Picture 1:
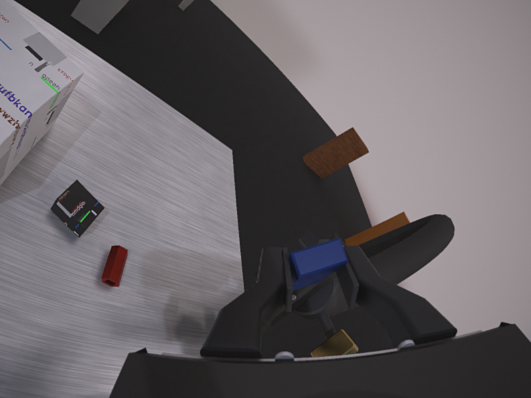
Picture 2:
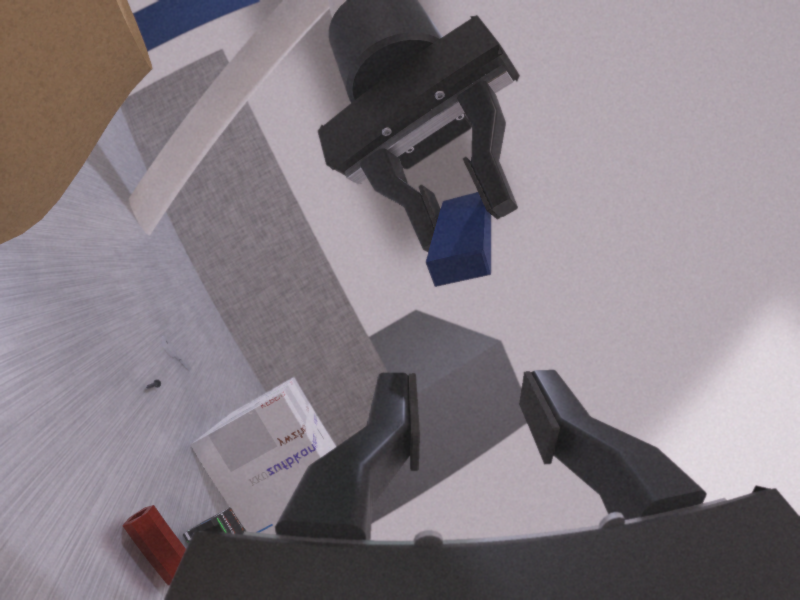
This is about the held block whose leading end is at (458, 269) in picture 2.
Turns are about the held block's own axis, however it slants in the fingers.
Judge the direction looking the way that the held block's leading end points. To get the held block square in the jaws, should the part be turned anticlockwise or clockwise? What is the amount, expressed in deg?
16 degrees clockwise
